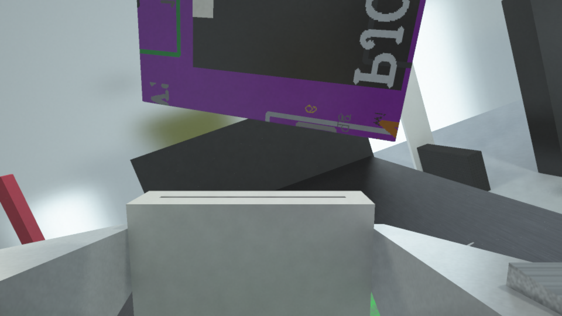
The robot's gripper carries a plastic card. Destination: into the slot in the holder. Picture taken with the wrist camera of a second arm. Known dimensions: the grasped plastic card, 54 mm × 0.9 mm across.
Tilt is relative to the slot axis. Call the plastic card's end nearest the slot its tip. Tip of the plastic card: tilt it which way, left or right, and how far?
4° to the right
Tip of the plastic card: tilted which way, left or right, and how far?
4° to the left
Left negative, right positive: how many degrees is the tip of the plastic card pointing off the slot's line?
-4°
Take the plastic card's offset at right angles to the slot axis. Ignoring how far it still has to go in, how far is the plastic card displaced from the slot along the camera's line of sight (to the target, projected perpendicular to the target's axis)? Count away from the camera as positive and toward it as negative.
-25.9 mm
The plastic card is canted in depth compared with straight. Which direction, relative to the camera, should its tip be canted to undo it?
Toward the camera
